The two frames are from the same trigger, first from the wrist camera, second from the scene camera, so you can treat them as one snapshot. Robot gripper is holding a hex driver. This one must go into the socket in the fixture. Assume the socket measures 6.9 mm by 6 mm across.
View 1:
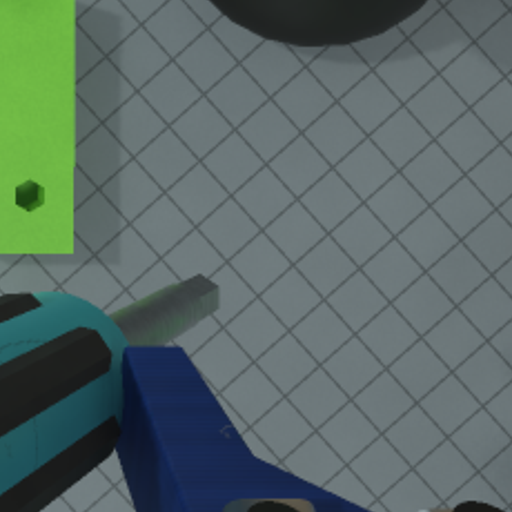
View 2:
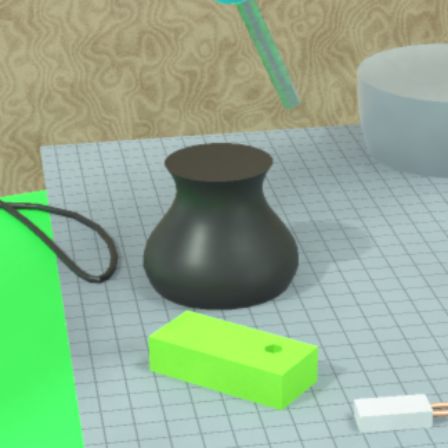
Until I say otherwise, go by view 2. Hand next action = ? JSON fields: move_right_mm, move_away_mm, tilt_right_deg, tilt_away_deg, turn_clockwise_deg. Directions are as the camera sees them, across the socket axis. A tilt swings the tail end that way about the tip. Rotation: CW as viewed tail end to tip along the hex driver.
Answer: {"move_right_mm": -6.3, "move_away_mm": -6.5, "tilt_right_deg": 18, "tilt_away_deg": 28, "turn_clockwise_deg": 0}

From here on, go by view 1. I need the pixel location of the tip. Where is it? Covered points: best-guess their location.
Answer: (200, 295)

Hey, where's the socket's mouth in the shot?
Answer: (29, 195)

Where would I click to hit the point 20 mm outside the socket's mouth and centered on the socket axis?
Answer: (47, 210)

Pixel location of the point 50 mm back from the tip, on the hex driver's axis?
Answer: (65, 370)

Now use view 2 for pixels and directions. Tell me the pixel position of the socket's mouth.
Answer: (273, 348)

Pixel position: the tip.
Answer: (292, 103)

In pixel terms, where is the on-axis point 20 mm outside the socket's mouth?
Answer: (273, 295)

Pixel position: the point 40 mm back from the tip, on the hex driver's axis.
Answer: (250, 12)

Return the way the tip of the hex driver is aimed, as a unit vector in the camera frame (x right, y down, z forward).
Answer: [0.32, 0.53, 0.79]

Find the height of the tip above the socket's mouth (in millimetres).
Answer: 83.8 mm

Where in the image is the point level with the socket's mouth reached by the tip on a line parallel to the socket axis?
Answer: (291, 339)

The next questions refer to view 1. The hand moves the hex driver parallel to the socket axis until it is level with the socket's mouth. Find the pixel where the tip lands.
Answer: (72, 205)

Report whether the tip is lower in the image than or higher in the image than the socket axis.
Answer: lower

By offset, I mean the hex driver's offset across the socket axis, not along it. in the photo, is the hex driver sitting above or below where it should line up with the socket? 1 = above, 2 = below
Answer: 2

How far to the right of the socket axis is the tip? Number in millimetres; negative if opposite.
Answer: 8.8

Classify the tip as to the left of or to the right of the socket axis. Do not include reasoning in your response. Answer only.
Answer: right

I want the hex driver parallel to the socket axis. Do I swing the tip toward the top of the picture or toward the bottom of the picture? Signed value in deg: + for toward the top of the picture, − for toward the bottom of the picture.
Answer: 2

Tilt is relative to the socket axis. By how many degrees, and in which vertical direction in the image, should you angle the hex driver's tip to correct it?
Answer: 2° up
